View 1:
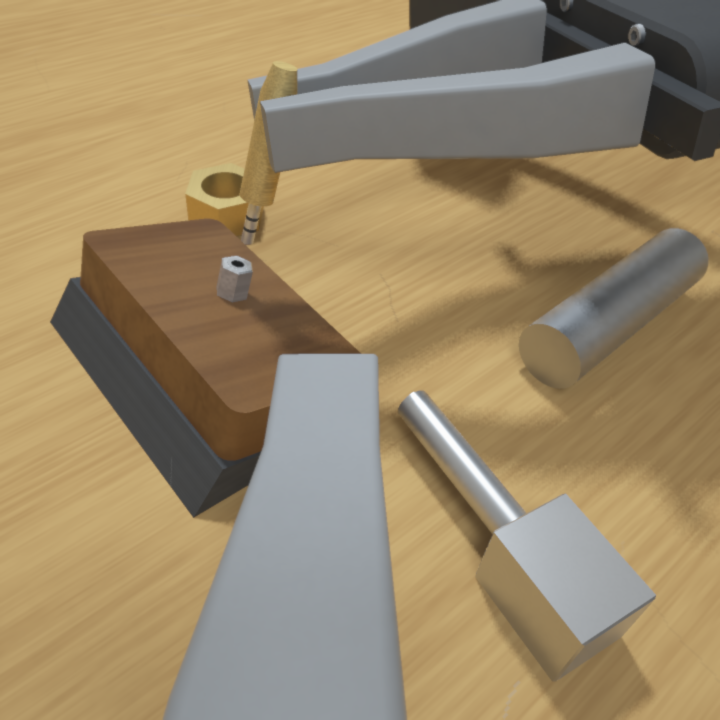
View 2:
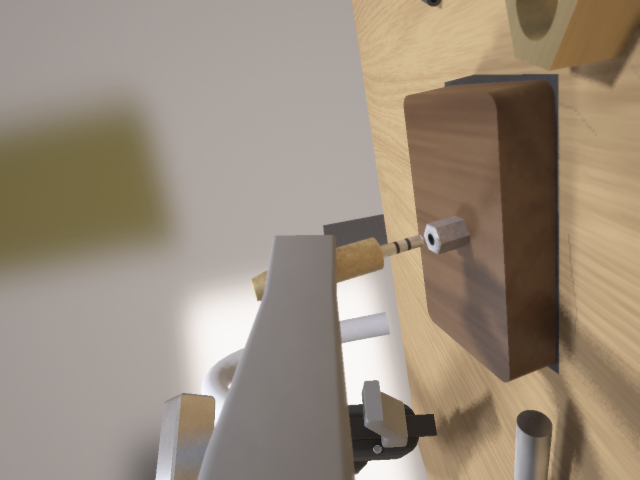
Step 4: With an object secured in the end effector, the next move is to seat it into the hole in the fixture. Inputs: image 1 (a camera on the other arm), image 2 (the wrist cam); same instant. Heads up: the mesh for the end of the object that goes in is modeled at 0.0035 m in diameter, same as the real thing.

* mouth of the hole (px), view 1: (237, 263)
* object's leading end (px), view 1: (246, 242)
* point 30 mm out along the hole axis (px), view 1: (259, 164)
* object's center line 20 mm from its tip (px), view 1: (261, 177)
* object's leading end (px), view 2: (421, 240)
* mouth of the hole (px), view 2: (431, 239)
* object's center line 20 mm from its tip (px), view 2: (356, 259)
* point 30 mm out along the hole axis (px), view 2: (337, 268)
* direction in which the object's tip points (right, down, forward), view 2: [0.94, -0.27, 0.22]
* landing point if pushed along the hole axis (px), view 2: (436, 235)
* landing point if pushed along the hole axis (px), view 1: (243, 257)

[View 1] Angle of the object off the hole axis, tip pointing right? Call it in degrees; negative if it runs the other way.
0.2

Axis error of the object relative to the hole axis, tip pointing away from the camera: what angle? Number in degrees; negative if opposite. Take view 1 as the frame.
0.0

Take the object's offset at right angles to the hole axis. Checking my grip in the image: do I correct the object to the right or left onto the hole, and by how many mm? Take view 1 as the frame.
Left, 1.2 mm

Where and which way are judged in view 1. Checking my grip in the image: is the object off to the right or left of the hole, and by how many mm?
Right, 1.2 mm

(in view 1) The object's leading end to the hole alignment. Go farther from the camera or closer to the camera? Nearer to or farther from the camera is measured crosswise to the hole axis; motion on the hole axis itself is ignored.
closer

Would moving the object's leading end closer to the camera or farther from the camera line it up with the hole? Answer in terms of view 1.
closer
